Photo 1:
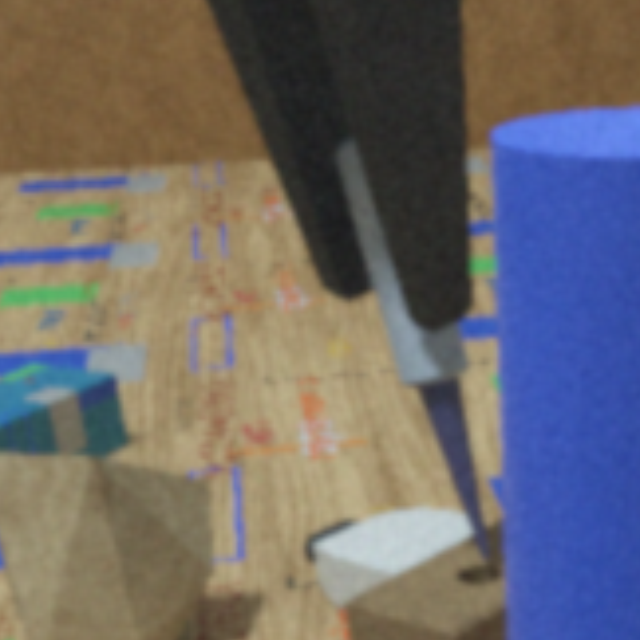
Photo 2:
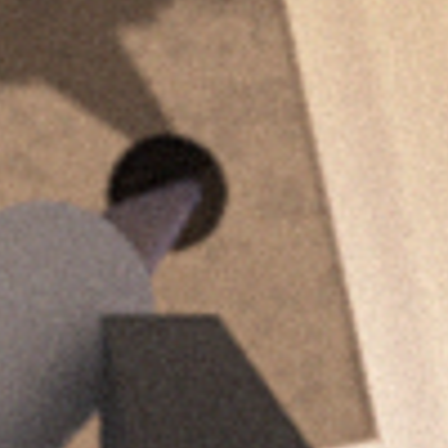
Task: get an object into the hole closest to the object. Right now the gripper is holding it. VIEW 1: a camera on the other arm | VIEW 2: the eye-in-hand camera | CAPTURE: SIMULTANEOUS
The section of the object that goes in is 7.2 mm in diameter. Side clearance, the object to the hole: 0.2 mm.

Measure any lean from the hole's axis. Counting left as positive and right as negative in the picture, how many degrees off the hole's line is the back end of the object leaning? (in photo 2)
17°

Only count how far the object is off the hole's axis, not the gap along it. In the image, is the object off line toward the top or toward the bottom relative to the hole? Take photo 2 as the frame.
Toward the top

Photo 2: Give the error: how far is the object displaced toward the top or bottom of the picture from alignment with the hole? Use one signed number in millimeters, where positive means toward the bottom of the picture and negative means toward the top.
-0.7 mm

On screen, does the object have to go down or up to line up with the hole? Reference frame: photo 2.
Down

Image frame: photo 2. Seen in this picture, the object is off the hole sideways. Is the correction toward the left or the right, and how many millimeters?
Toward the left, 1.2 mm

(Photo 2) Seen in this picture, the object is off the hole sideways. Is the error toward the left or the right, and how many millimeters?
Toward the right, 1.2 mm

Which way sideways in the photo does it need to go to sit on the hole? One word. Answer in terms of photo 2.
left
